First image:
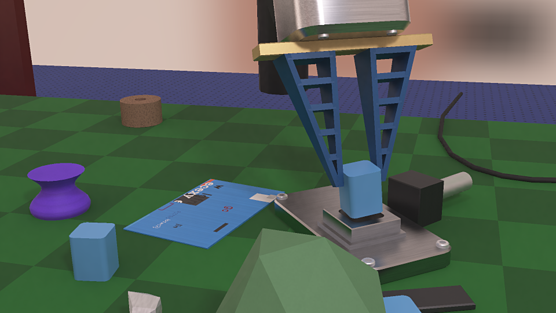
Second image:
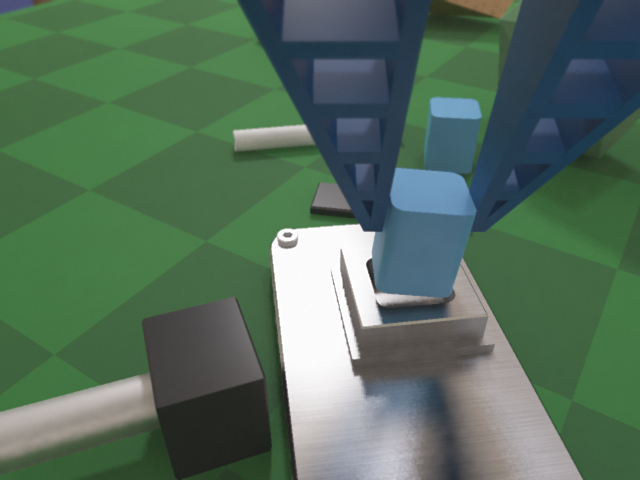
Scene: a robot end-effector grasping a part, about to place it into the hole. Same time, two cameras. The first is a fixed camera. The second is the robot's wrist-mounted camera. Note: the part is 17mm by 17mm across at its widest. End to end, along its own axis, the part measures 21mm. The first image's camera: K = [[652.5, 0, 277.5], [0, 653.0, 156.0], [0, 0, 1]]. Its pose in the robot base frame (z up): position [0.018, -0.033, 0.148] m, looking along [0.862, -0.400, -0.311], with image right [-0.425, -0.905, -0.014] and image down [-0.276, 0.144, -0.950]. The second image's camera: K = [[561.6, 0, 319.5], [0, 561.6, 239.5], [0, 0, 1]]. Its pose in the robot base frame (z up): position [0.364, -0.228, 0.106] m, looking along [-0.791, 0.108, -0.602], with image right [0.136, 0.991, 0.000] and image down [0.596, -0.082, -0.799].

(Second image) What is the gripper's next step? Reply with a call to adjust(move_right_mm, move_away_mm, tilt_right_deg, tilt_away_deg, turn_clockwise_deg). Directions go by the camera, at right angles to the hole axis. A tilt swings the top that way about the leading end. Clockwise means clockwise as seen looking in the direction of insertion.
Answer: adjust(0.0, 0.0, -5, -2, -8)
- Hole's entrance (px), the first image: [361, 213]
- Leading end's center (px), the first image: [361, 208]
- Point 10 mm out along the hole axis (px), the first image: [361, 194]
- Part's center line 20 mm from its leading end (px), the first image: [358, 171]
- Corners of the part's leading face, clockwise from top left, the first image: [338, 206], [369, 199], [384, 211], [352, 219]
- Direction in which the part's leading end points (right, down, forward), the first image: [0.10, 0.93, 0.34]
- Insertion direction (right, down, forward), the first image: [0.01, 0.95, 0.31]
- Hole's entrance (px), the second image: [409, 278]
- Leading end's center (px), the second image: [410, 270]
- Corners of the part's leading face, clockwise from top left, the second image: [370, 245], [440, 250], [453, 298], [376, 293]
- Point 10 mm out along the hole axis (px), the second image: [413, 244]
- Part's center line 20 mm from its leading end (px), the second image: [428, 196]
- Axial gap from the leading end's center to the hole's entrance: 2.4 mm
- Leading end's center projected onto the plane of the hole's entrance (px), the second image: [409, 278]
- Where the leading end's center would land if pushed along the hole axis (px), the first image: [361, 213]
